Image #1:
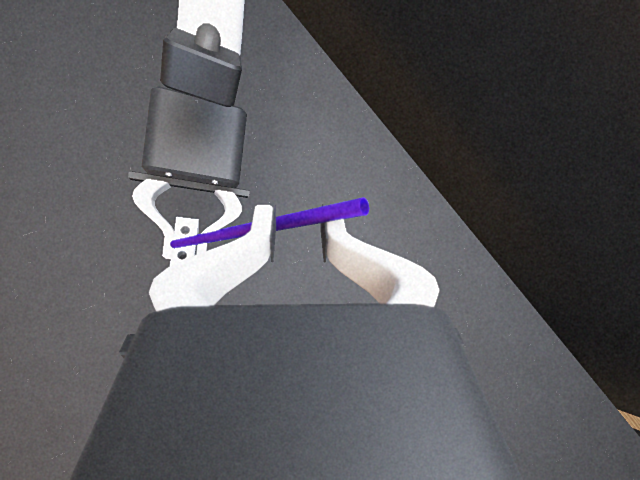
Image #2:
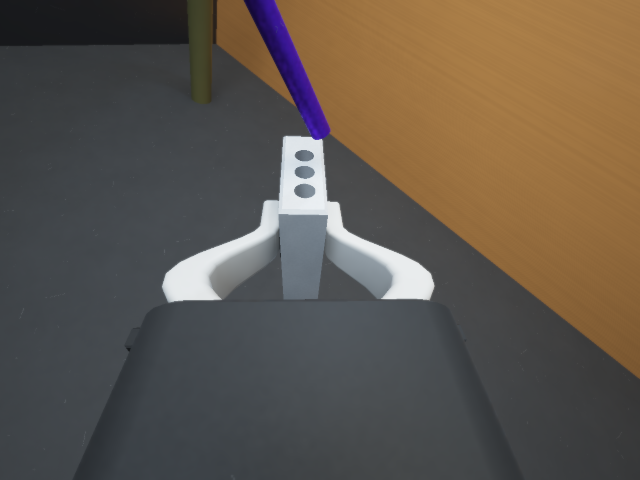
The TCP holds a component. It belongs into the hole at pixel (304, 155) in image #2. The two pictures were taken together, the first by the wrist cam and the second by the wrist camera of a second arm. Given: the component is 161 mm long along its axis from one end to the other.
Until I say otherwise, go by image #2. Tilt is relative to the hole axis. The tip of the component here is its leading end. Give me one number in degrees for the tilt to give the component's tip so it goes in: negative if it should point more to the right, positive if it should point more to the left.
+26.5°

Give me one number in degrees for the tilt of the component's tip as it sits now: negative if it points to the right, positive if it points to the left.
-26.5°

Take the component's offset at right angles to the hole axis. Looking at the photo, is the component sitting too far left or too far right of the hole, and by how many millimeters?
Too far right, 5.4 mm

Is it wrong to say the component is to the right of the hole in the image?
No

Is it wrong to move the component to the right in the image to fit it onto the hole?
Yes

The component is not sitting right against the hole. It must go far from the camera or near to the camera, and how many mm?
Far from the camera, by 5.9 mm.

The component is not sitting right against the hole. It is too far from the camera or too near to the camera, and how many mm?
Too near to the camera, by 5.9 mm.

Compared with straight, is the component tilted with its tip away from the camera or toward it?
It's tilted with its tip away from the camera.
